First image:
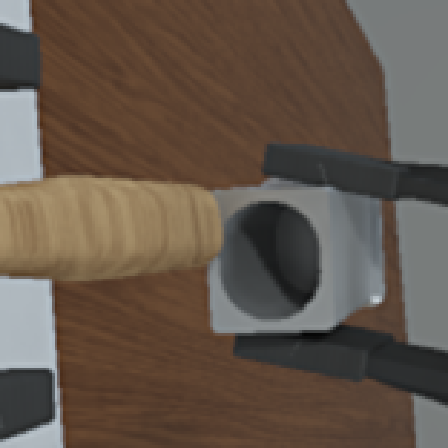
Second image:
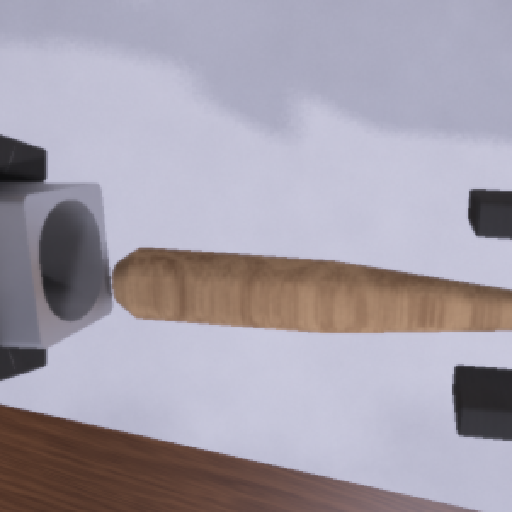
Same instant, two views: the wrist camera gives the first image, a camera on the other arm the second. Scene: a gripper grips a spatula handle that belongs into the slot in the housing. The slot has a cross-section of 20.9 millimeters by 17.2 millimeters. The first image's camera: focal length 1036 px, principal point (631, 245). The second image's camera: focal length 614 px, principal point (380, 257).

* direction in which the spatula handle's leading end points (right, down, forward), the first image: [-0.01, -0.03, 1.00]
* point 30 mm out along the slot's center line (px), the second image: (243, 265)
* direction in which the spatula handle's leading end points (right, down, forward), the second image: [-1.00, -0.07, 0.06]
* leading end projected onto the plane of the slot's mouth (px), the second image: (111, 281)
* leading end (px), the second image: (120, 281)
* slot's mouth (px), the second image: (73, 260)
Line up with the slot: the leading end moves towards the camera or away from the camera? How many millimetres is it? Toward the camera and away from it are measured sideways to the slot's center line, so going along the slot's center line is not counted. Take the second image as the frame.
towards, 12 mm
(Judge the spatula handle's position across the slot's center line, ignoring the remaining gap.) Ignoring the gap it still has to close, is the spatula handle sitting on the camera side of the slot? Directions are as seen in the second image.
No
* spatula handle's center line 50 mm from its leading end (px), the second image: (382, 301)
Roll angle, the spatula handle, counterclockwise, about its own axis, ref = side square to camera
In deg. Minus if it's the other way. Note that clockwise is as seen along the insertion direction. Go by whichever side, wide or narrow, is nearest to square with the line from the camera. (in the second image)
+24
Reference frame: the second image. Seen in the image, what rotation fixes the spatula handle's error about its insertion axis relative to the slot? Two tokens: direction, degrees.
clockwise 7
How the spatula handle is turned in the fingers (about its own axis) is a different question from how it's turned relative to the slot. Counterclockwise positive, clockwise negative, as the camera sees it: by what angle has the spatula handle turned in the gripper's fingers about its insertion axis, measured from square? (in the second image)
7°
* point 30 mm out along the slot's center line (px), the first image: (210, 281)
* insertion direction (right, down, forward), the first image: [-0.06, -0.08, 0.99]
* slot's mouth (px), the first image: (269, 260)
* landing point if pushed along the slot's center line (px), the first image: (203, 225)
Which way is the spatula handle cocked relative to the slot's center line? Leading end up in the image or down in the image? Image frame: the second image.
up
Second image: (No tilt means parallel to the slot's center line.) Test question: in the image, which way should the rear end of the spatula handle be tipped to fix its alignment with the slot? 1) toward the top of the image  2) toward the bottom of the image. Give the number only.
1
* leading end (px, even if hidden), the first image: (200, 225)
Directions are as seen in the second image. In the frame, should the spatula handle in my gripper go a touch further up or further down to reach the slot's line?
up
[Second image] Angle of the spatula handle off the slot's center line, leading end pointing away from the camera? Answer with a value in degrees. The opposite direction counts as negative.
-3
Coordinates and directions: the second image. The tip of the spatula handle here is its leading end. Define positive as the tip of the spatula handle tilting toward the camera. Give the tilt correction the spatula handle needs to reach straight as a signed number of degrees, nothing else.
-3
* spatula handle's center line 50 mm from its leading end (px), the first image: (35, 229)
